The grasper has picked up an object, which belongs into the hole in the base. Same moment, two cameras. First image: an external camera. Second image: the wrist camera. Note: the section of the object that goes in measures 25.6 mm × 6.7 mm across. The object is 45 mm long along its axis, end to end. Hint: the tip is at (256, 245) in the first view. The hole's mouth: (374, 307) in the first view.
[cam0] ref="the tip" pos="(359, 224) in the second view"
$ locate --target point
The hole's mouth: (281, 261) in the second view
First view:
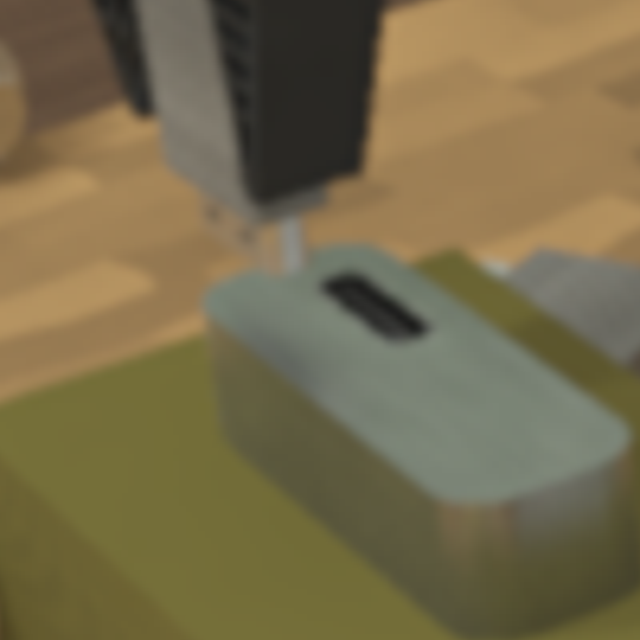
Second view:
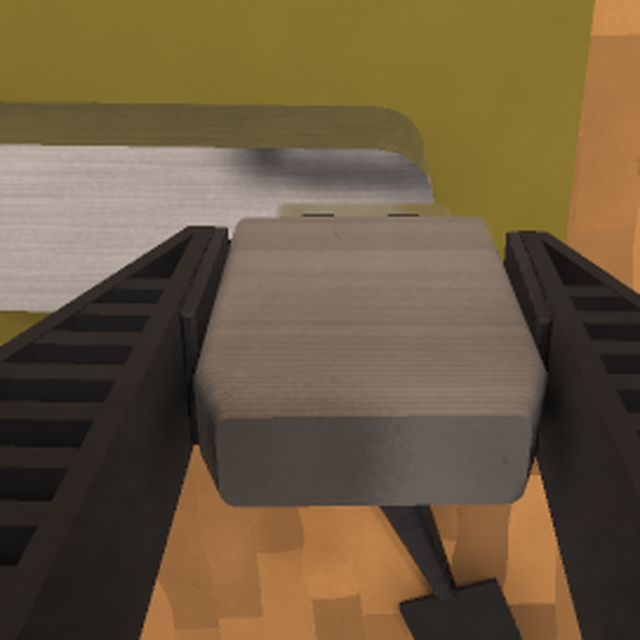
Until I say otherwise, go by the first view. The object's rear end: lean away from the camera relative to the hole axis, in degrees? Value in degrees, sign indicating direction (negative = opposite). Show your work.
Tip at (256, 245)
10 mm back along its center line: (246, 180)
If it were straight, that would be at (247, 181)
The difference has a component of 1.1 px away from the camera
At about 2.97 px/mm, that's 1.1 / 2.97 = 0.4 mm
Its rear end leans asin(0.4 / 10) = 2° that way, so its tip points towards the camera
Answer: 2
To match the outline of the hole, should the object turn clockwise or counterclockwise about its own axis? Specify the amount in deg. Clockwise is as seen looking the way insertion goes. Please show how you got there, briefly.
Across its tip, its midline runs from (234, 252) to (278, 238)
Matched to the hole, that would run from (234, 252) to (278, 238)
So it's rolled about 0°
Answer: 0°
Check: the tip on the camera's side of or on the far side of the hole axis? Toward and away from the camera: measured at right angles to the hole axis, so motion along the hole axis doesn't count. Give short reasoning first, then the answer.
The first view: tip at (256, 245), hole at (374, 307)
The second view: tip at (359, 224), hole at (281, 261)
Let g be the gap along the axis, d the offset away from the first view's camera, and s the offset to the right in the first view
s ≈ -14.7 mm
In the first view it looks 11.0 mm out along the axis: 0.9 g + 0.44 d + 0.01 s = 11.0
In the second view it looks 9.4 mm across the axis (right is positive): 0.99 d - 0.17 s = 9.4
Solving: g = 9.0 mm, d = 7.0 mm
Answer: far side
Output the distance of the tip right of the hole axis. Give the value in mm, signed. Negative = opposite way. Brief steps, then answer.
Tip at (256, 245), hole at (374, 307)
Gap along the axis ≈ 8.9 mm
Pushed straight in, it lands at (265, 301)
Its miss has a component of 107.3 px left
Scale that way ≈ 7.28 px/mm
Offset = 107.3 / 7.28 = 14.7 mm
Answer: -14.7
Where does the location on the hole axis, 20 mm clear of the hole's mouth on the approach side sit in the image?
(356, 178)
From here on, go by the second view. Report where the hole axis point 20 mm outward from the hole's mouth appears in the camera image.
(264, 336)
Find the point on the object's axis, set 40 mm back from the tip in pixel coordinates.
(371, 420)
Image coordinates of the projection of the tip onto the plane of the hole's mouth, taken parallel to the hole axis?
(360, 198)
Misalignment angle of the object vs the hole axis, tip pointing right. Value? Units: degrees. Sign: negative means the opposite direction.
-2
